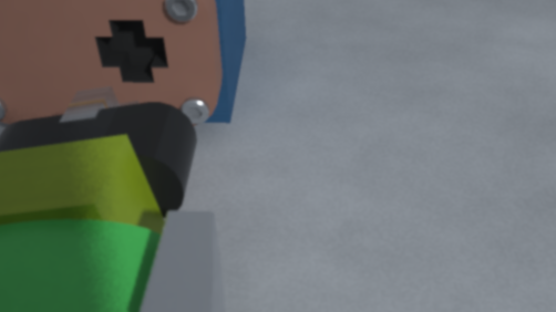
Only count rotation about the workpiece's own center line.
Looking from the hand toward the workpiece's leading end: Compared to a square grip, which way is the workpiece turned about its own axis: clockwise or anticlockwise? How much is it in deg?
10° anticlockwise
